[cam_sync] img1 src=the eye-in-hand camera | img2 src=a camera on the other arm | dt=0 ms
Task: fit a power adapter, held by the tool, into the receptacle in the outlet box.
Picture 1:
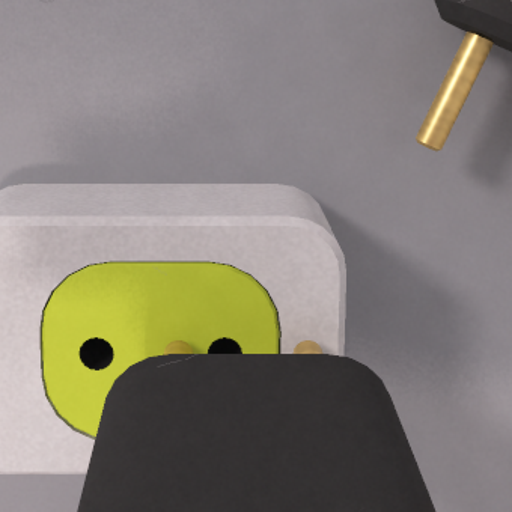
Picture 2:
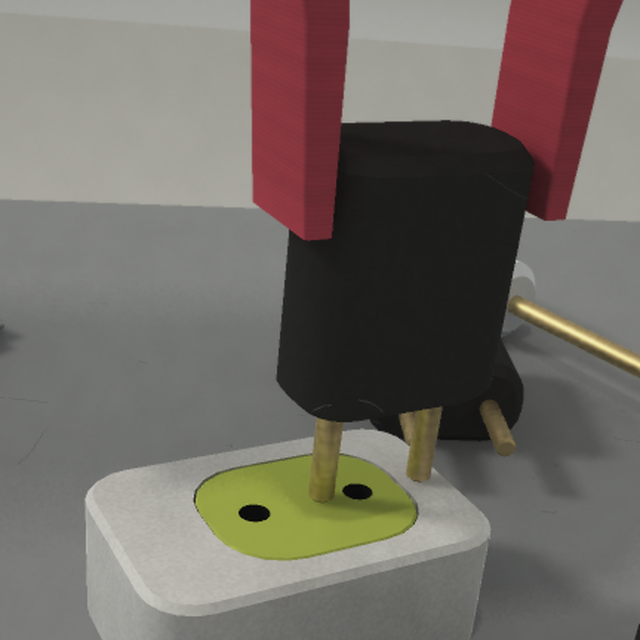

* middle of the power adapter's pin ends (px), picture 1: (243, 352)
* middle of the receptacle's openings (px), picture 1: (160, 353)
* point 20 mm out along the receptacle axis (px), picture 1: (150, 419)
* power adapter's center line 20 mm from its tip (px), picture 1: (247, 423)
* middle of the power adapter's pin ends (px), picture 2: (370, 486)
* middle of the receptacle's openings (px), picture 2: (307, 502)
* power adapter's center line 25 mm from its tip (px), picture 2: (389, 355)
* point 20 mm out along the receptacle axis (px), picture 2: (316, 393)
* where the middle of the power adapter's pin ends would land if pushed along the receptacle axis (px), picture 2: (370, 487)
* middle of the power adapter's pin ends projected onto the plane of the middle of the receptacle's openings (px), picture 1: (243, 351)
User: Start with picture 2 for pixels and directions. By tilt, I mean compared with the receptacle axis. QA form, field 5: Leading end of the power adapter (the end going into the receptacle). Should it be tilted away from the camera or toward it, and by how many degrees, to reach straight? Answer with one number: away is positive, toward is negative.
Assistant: -2°
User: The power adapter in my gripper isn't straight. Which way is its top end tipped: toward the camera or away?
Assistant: Toward the camera.
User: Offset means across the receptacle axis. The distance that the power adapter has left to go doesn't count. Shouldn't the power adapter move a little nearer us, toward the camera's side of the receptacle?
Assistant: Yes
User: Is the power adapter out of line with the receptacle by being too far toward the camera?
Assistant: No
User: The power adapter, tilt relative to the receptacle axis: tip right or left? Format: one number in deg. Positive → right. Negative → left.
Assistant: -1
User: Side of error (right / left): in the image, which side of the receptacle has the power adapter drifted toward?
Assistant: Right
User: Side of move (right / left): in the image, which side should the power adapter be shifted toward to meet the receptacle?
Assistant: Left
